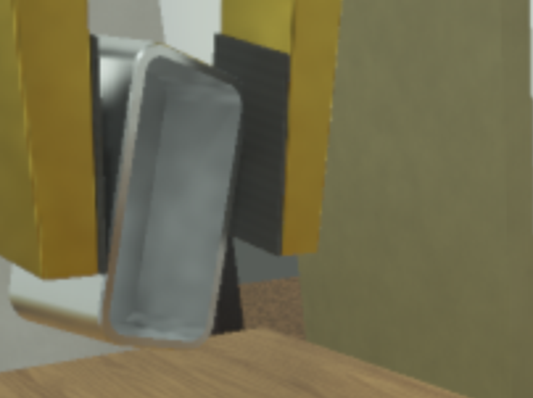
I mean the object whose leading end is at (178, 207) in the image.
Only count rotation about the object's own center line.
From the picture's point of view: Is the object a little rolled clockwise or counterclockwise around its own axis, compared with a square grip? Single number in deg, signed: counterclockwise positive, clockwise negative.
-15.7
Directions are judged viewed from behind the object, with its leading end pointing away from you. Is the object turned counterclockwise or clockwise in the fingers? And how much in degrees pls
15.7° counterclockwise
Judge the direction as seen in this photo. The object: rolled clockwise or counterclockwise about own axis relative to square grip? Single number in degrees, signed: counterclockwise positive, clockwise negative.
-15.7
